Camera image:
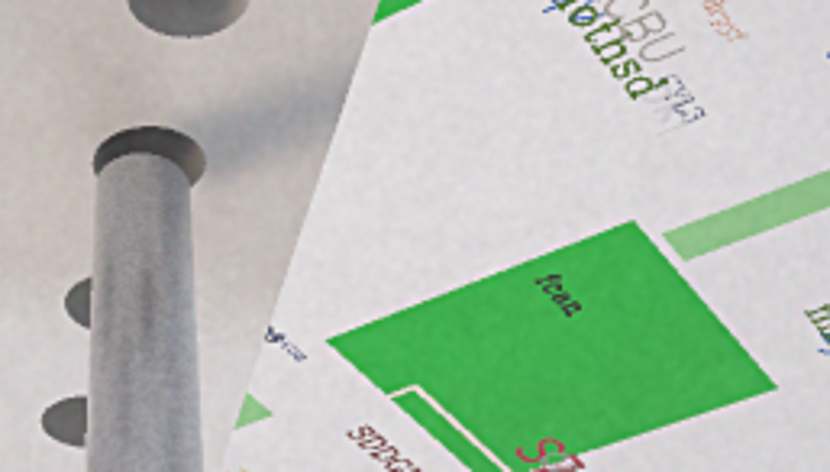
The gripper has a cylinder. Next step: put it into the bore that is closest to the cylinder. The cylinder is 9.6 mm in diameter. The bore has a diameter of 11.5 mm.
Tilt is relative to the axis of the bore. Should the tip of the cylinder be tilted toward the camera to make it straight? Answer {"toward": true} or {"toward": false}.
{"toward": true}
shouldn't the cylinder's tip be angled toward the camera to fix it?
yes
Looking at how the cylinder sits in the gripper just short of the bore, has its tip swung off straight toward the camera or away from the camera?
Its tip has swung 9.5° away from the camera.
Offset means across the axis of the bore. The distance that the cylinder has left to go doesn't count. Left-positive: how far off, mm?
1 mm
